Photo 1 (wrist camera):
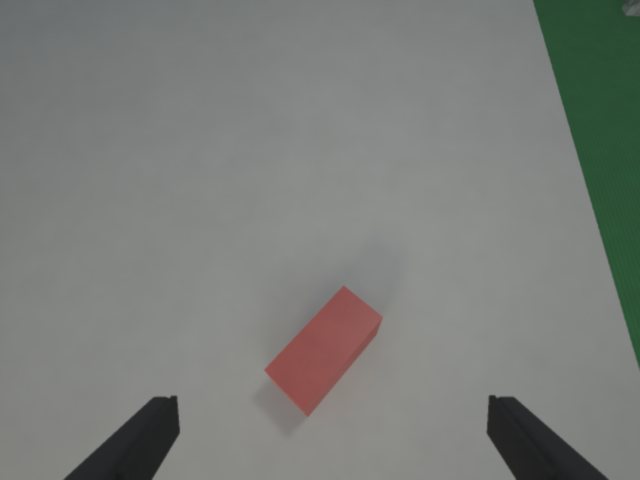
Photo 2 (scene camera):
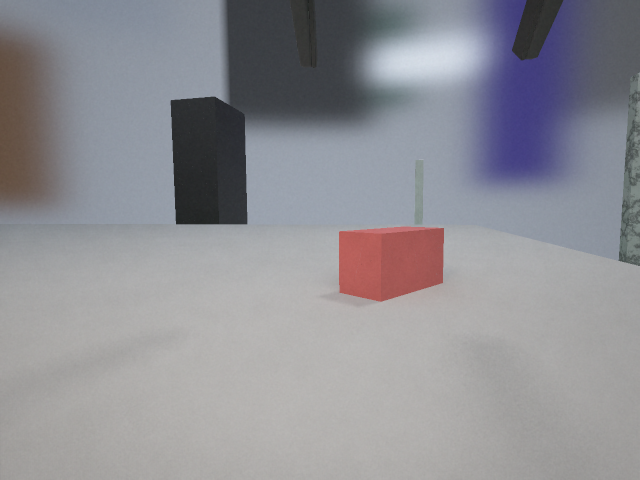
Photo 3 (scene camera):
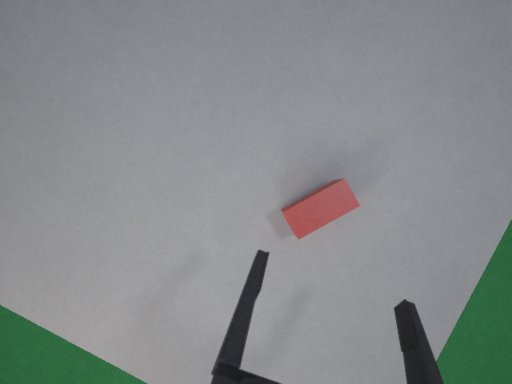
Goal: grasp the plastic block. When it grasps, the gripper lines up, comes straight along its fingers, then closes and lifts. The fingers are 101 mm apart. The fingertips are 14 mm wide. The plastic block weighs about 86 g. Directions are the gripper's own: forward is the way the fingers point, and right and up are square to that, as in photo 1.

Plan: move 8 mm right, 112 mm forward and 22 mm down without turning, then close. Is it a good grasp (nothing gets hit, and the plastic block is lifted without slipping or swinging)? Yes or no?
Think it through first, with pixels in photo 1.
Open fingertips: [264, 336] and [420, 335]
Their height above the table: 30 mm
Way in: clear.
The fingers overlap it by 18 mm from their tips.
Width at the pads: 59 mm
Once gripped, the pads press on it about 5° from head-on.
Weight: about 86 g
Center of mass: [325, 350]
The pads can hold that.
Answer: Yes
